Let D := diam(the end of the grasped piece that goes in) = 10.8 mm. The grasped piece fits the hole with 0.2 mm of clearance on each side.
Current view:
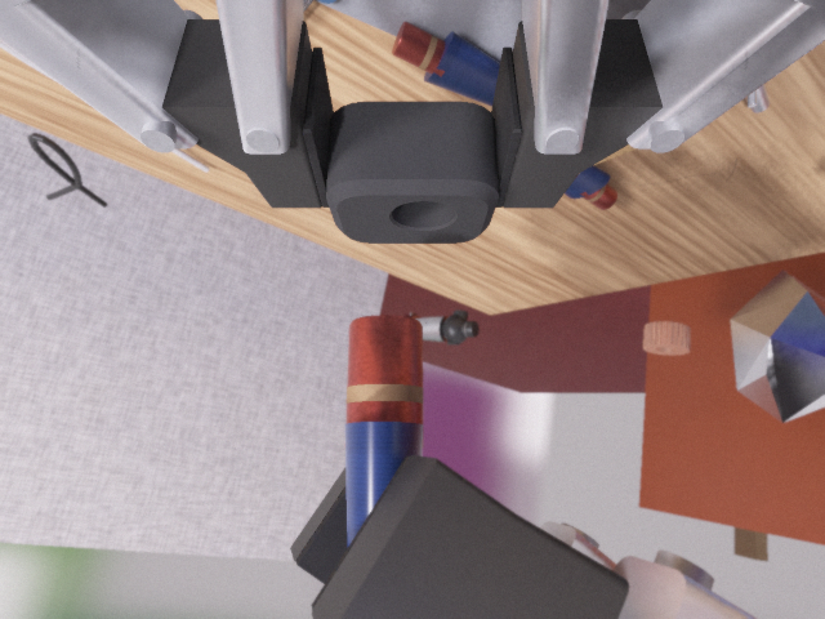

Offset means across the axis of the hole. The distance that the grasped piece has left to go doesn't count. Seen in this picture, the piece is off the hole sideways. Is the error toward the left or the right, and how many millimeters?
Toward the left, 6.0 mm
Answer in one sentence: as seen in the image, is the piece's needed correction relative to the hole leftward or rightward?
Its needed correction is rightward.
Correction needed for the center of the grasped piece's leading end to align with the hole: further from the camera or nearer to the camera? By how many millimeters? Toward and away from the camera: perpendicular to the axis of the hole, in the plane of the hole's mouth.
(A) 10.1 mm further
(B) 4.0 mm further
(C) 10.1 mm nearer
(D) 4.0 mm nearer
A
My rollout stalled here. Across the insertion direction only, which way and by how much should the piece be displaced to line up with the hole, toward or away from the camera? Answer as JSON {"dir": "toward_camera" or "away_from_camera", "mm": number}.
{"dir": "away_from_camera", "mm": 10.1}
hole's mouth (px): (423, 217)
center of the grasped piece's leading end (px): (386, 323)
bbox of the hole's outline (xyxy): [392, 202, 454, 230]
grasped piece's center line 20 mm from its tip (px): (384, 466)
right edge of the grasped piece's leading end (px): (420, 323)
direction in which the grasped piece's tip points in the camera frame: [0.00, -0.96, 0.27]
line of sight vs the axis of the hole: 65 degrees
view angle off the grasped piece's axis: 76 degrees
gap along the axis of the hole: 21.9 mm
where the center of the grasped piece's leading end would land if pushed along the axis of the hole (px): (387, 189)
